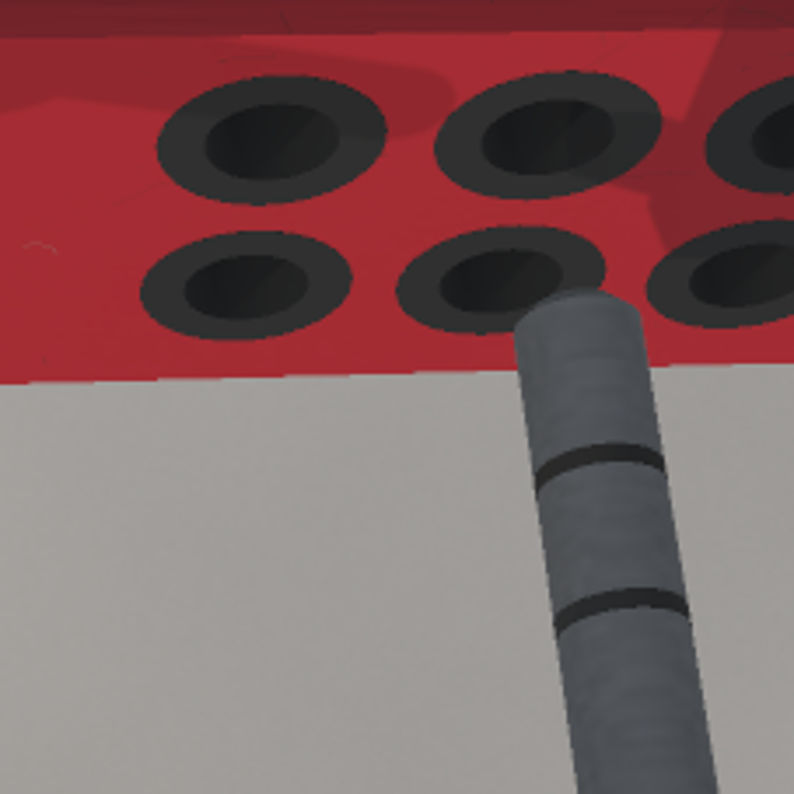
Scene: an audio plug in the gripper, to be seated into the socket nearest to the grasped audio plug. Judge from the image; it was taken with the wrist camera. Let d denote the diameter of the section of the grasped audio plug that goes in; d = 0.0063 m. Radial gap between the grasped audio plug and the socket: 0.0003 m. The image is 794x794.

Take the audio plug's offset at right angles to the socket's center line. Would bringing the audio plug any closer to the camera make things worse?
Yes
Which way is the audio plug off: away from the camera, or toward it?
toward
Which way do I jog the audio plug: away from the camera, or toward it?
away
